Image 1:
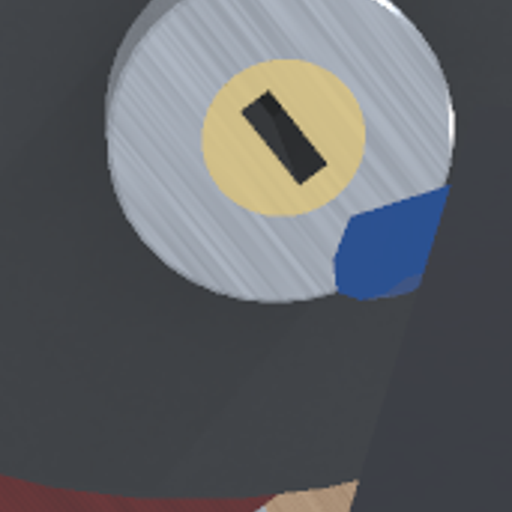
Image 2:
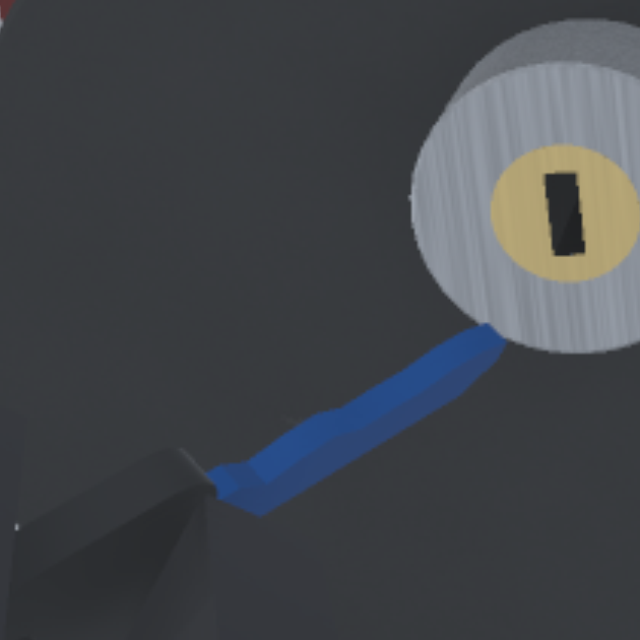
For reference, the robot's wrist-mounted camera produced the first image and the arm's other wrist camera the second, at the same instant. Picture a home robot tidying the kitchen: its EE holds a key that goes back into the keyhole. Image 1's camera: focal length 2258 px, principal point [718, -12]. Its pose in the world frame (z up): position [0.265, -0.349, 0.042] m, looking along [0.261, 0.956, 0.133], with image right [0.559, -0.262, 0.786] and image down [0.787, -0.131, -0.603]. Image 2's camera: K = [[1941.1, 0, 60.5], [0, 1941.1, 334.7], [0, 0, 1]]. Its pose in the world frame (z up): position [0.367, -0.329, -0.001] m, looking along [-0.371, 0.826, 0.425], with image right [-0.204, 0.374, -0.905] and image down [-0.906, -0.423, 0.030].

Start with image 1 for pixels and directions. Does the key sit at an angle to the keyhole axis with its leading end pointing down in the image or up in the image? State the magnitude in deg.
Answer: 19.6 deg down
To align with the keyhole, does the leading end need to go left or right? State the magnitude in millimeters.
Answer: 1.6 mm left
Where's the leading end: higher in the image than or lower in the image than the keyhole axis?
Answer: Lower
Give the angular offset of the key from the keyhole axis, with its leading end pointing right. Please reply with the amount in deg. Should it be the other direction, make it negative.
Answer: -24.1
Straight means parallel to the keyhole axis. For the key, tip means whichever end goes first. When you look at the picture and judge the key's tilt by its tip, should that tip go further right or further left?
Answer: The tip should go further right.
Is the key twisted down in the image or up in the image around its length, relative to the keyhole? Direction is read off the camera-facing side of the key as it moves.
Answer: Up
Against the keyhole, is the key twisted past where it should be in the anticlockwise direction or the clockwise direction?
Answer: clockwise
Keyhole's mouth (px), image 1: [284, 137]
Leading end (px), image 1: [348, 274]
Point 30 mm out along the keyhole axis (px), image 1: [318, 221]
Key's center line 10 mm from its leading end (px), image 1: [425, 253]
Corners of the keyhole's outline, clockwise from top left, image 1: [239, 111], [268, 89], [328, 164], [299, 185]
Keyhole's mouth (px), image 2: [564, 214]
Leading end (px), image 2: [492, 340]
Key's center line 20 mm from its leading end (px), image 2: [296, 458]
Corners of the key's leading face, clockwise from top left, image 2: [487, 322], [507, 342], [497, 359], [477, 339]
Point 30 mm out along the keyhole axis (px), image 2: [502, 359]
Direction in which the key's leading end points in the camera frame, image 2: [0.79, -0.41, 0.46]
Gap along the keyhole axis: 33.8 mm
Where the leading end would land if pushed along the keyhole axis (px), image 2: [564, 179]
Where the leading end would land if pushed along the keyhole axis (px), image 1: [305, 171]
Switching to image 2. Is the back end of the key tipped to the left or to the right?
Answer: left
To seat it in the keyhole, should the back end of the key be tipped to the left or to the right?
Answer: right
